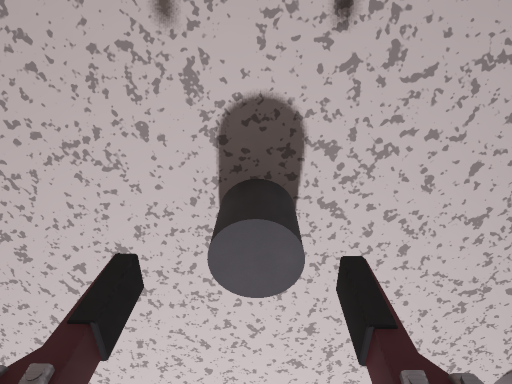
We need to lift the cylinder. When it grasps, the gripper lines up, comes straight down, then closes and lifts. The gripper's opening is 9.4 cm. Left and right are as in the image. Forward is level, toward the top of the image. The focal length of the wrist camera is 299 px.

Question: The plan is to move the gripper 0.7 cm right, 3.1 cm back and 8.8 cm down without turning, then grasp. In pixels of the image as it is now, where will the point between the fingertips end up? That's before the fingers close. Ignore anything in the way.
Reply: [257, 228]

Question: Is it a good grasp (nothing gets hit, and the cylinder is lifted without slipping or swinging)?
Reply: Yes.

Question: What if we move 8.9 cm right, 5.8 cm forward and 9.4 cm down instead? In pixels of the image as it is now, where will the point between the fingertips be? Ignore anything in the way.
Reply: [378, 112]

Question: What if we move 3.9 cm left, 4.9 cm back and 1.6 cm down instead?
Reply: [177, 318]

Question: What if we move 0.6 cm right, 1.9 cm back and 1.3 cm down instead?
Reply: [252, 284]

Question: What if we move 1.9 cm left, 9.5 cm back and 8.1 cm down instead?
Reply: [226, 295]
